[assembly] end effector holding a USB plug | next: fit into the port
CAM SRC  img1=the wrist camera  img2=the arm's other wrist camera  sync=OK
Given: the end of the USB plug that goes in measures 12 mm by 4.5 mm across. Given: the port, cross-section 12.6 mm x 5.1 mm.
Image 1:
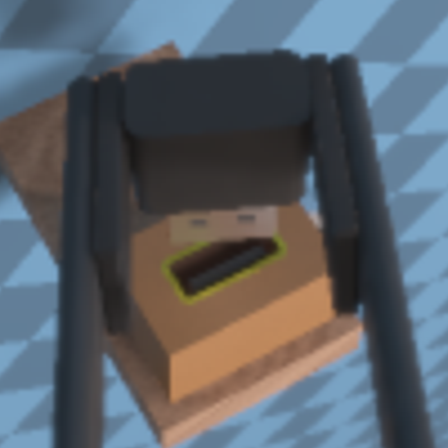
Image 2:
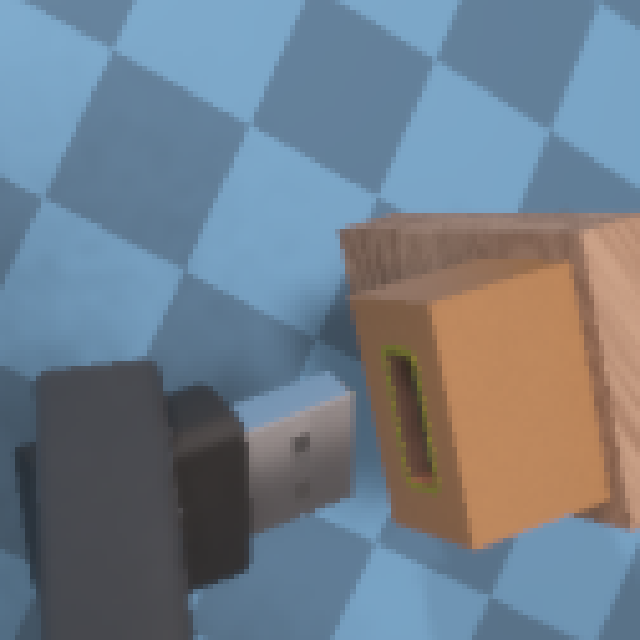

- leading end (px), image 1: (221, 222)
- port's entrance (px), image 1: (224, 258)
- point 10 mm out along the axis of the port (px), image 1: (225, 219)
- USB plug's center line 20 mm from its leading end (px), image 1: (218, 142)
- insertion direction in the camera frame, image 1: [0.05, 0.61, 0.79]
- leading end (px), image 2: (342, 434)
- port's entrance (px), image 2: (410, 419)
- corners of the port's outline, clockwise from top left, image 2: (385, 352), (411, 355), (436, 487), (409, 480)
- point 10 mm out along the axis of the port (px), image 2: (316, 449)
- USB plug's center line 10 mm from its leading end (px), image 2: (248, 469)
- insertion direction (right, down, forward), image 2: [0.94, -0.24, 0.24]
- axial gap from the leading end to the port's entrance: 7 mm
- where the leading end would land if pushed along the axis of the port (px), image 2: (403, 414)
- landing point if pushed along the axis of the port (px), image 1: (221, 248)

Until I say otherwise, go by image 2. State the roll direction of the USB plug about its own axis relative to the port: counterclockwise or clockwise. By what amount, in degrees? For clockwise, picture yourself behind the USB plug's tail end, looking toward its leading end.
26 degrees clockwise

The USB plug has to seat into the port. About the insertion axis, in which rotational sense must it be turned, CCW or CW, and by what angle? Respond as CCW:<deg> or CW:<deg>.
CCW:26

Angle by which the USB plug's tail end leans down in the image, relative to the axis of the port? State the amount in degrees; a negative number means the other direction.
3

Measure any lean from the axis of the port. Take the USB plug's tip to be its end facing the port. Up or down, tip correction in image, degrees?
Down 3°

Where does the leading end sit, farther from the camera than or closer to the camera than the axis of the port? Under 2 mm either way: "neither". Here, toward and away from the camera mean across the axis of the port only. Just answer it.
neither

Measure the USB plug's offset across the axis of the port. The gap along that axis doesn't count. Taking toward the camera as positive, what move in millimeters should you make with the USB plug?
1 mm
